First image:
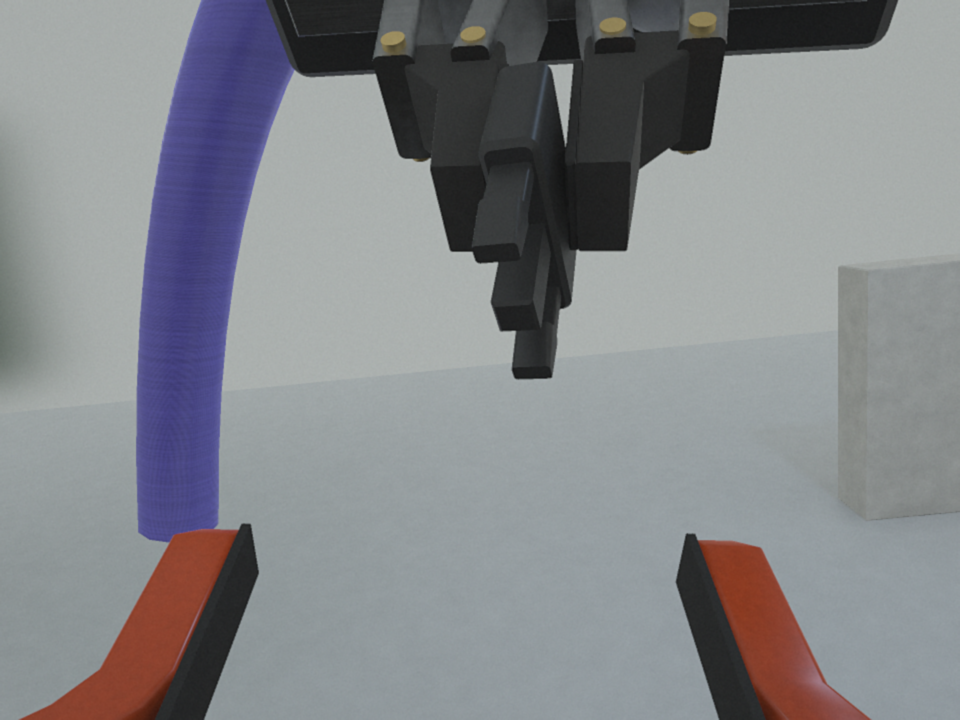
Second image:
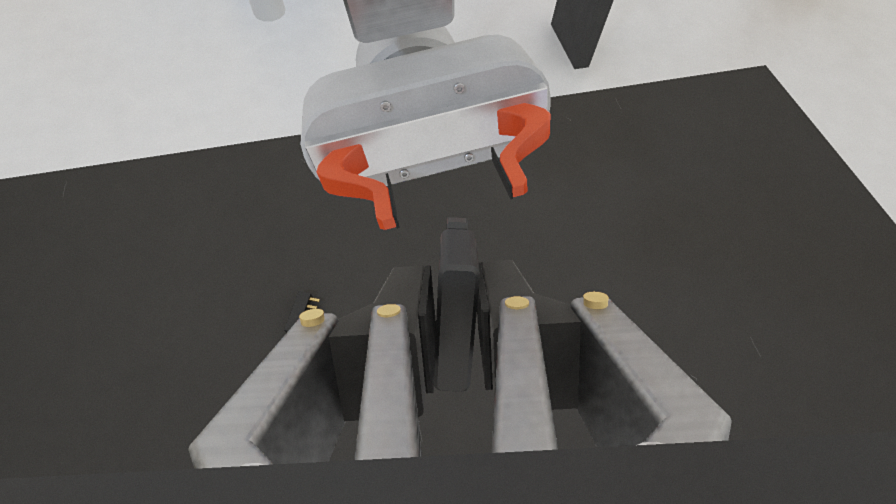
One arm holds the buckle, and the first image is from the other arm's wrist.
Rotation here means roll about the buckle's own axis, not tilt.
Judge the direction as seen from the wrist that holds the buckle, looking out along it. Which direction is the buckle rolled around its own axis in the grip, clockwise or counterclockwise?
clockwise

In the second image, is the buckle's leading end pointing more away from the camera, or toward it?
away

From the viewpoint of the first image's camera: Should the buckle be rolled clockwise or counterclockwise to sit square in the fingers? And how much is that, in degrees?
clockwise, 7°

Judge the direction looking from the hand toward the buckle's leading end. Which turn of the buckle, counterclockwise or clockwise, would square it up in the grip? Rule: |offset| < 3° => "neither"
counterclockwise

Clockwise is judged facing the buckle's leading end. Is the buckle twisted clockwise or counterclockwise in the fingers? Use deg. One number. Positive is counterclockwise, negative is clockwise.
7
